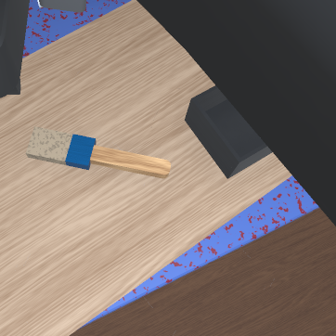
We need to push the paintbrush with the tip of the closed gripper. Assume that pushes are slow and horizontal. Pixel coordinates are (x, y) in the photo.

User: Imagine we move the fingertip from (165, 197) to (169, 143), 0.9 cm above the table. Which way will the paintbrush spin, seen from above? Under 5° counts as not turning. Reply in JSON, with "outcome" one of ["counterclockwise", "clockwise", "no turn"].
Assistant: {"outcome": "counterclockwise"}
